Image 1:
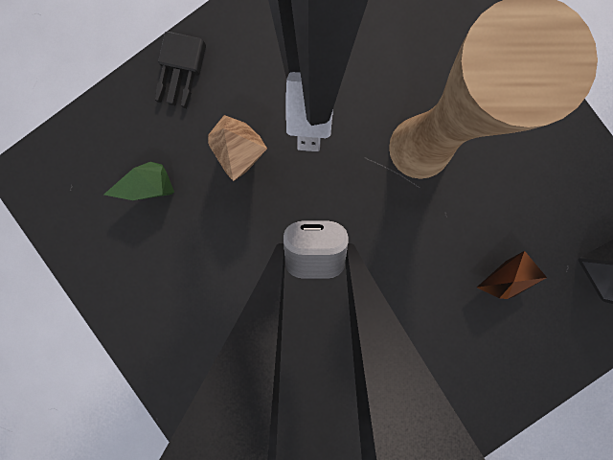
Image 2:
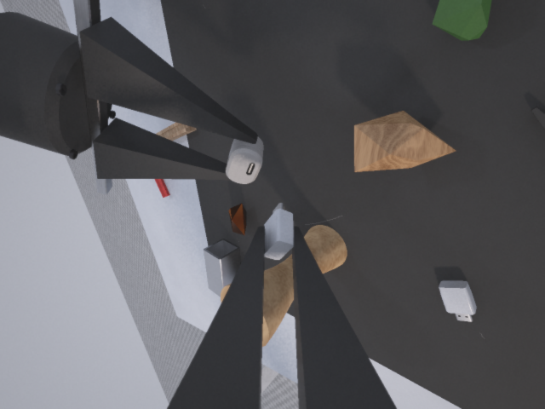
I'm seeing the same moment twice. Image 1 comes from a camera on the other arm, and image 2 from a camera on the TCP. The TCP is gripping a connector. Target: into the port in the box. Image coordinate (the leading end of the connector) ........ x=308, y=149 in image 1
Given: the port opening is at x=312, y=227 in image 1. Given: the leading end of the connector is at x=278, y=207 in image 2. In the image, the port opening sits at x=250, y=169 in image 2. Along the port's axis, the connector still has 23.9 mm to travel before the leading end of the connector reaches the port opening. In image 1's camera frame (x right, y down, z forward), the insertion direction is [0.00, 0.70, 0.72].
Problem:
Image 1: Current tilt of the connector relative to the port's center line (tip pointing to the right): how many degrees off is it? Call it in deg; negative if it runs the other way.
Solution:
-2
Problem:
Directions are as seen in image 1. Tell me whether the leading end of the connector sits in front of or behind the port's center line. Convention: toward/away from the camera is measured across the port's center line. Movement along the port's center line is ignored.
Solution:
Behind
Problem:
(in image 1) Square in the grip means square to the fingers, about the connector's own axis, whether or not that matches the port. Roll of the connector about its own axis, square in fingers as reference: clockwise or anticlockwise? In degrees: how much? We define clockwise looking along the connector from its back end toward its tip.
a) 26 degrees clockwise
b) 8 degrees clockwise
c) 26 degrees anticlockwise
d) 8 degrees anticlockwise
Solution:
a
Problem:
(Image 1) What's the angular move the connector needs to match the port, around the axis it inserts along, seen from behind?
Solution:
6 degrees counterclockwise
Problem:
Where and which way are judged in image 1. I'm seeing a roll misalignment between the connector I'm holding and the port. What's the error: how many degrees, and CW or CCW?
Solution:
6° CW
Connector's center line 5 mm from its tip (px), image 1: x=308, y=136
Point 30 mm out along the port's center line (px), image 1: x=313, y=158
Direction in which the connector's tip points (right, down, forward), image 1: [-0.03, 0.71, 0.71]
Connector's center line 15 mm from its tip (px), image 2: x=278, y=233
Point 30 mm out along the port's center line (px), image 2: x=245, y=210
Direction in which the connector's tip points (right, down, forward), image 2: [0.02, -0.75, 0.66]
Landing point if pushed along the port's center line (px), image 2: x=278, y=175
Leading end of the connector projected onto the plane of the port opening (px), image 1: x=308, y=200
